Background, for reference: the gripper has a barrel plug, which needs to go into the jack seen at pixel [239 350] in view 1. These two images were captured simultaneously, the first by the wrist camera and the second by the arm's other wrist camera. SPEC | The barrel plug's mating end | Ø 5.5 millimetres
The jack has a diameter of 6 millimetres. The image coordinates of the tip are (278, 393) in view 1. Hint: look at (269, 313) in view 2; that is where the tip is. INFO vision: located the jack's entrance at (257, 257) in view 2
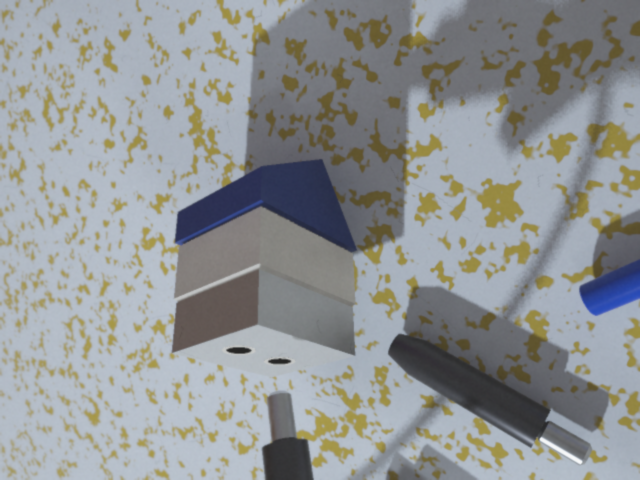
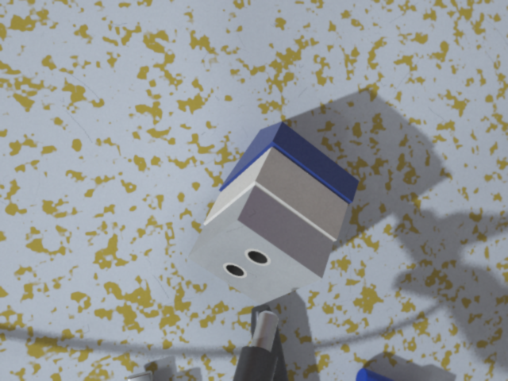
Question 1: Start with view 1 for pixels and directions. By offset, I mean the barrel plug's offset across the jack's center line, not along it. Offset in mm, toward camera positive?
6.1 mm
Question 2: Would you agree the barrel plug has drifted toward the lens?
Yes
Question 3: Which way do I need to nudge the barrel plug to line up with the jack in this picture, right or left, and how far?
Left, 9.1 mm
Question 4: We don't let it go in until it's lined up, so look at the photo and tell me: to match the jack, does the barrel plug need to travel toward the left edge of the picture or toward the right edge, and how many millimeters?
Toward the left edge, 9.1 mm
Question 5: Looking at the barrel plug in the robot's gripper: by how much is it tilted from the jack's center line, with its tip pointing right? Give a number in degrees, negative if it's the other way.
-8
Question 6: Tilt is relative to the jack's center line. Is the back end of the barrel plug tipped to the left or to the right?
right
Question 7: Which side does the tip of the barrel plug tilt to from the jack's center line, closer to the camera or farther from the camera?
farther
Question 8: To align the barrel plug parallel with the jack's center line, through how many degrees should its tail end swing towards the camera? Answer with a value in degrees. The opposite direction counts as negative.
-4
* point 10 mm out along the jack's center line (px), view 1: (237, 393)
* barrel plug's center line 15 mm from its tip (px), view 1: (287, 464)
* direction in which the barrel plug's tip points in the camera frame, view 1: [-0.17, -0.85, 0.49]
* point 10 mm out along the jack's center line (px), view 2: (244, 287)
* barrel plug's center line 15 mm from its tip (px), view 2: (255, 368)
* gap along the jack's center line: 11.4 mm
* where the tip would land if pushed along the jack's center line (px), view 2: (282, 279)
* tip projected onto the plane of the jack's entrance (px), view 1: (278, 342)
